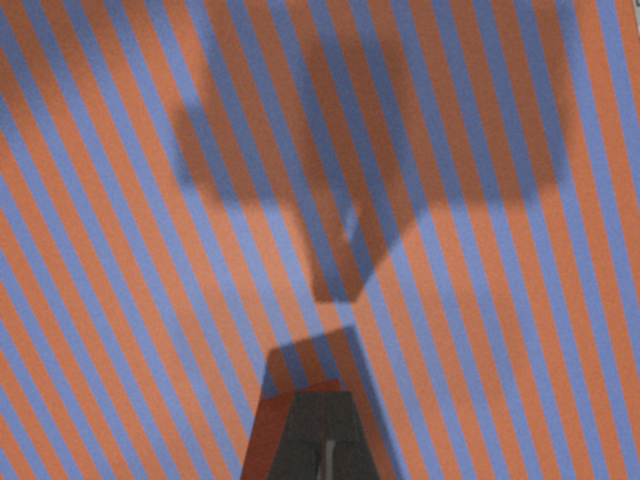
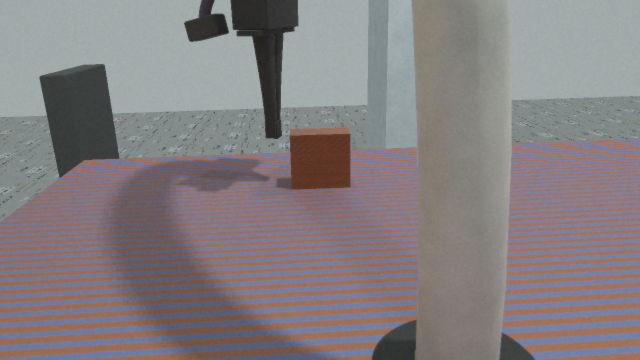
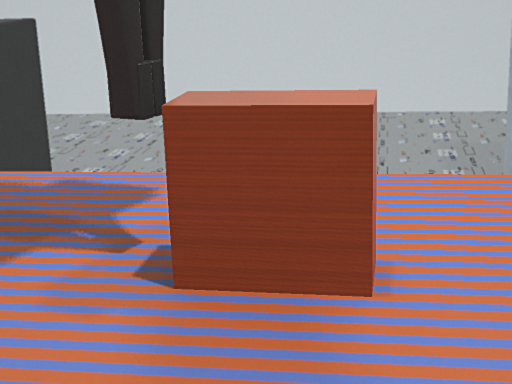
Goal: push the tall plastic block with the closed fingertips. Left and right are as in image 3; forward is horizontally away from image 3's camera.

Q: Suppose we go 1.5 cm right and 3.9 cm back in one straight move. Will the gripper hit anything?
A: Yes
